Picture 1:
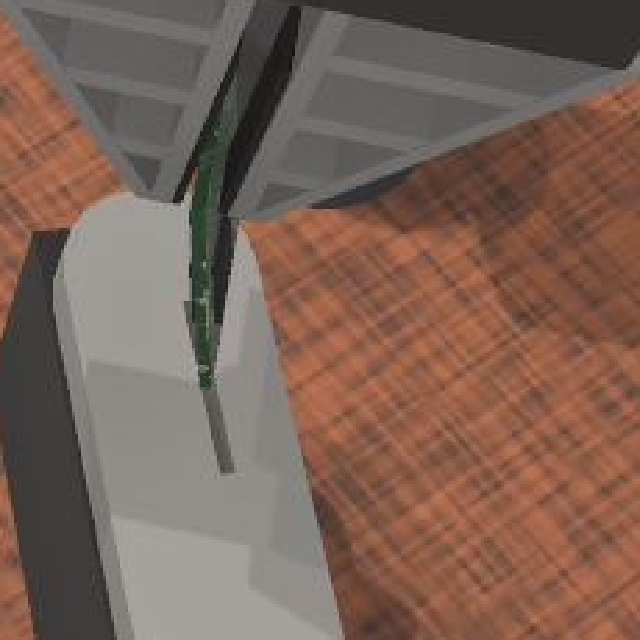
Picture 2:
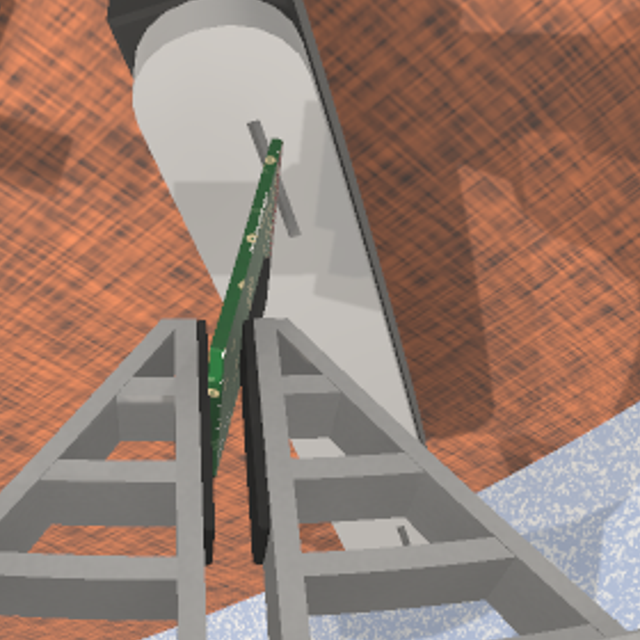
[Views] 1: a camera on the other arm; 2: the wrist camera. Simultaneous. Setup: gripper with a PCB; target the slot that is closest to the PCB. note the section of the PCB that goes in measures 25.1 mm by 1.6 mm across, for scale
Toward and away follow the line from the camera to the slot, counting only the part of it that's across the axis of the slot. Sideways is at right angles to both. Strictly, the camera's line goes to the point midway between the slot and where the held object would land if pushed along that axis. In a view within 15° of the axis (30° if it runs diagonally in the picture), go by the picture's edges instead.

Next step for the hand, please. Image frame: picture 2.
Swing the PCB's rear end 14° to the right and 4° away from the viewer, pivoting on its tip. Roll it 20° anticlockwise, as seen from its rear end. Move the PCB 1 mm to the right and 6 mm away from the viewer. Then guide it straight in.
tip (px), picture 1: [219, 304]
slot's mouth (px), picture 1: [208, 385]
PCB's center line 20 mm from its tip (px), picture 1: [216, 213]
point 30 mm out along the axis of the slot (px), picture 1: [267, 272]
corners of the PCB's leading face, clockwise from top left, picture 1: [226, 221], [239, 222], [211, 389], [199, 388]
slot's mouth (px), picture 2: [275, 182]
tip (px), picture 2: [270, 208]
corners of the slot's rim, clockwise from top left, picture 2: [246, 123], [259, 119], [301, 235], [289, 238]
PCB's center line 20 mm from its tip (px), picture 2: [243, 308]
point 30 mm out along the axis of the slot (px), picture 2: [295, 330]
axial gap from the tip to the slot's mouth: 12 mm
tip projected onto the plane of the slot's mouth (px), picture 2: [264, 155]
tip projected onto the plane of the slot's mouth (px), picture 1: [198, 346]
